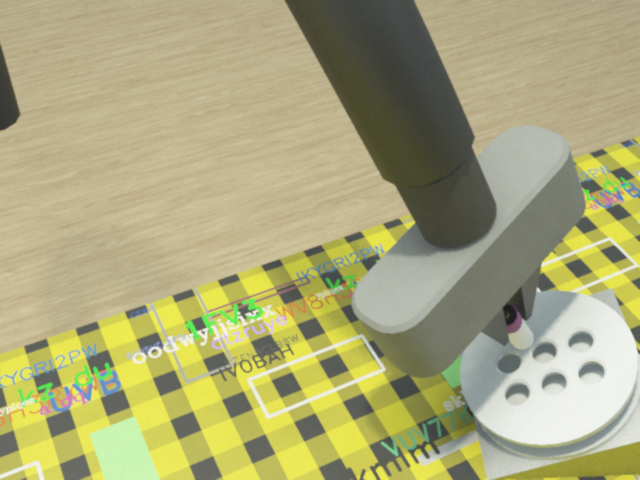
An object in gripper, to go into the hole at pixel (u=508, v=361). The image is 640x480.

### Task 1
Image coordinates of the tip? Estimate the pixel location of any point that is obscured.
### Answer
(522, 338)
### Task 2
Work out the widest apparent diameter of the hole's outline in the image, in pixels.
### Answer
25 px
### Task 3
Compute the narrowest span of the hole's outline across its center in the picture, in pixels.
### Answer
21 px
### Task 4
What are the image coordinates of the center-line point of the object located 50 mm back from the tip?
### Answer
(505, 315)
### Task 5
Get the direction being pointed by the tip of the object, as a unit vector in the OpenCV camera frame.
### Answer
[0.41, 0.39, 0.83]
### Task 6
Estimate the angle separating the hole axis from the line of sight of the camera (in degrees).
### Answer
34°
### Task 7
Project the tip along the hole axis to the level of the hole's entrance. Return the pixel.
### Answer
(523, 341)
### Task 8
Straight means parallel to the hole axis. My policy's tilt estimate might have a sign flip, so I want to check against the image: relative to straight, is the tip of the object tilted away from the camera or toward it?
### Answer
The tip is tilted away from the camera.
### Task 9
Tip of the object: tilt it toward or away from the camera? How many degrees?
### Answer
Toward, 16°
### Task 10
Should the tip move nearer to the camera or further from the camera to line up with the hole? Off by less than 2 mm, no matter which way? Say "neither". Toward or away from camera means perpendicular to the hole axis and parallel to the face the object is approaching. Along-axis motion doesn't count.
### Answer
nearer
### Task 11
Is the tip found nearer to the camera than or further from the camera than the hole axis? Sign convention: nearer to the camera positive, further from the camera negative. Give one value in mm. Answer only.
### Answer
-9
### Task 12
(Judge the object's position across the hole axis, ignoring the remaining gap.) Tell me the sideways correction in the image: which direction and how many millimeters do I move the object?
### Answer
Left, 14 mm
